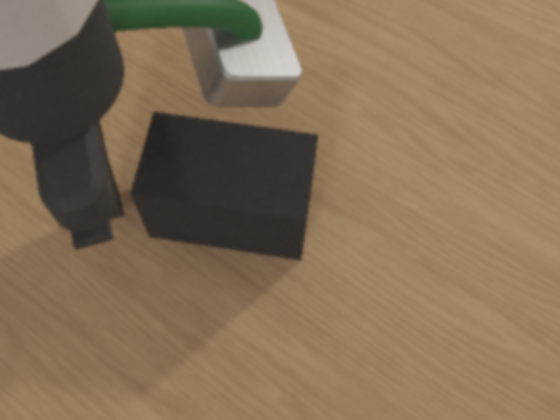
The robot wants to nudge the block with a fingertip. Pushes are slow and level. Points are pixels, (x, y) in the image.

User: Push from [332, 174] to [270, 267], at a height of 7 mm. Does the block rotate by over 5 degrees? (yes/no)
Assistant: yes
